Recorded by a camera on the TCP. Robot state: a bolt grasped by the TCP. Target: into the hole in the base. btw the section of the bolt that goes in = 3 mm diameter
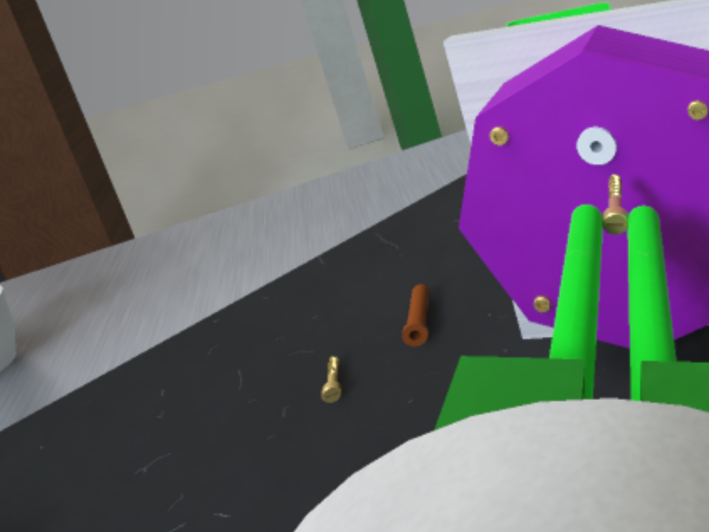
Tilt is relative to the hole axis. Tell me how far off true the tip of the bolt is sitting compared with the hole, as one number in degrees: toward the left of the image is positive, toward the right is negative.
9°

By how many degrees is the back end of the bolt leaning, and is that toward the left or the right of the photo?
9°, toward the right.

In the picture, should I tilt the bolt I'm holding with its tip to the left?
No

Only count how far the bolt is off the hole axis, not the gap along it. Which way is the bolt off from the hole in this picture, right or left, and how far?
Right, 7 mm

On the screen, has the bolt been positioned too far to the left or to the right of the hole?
It has been positioned too far to the right.

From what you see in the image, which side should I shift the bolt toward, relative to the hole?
The left

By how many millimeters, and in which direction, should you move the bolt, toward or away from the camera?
2 mm toward the camera
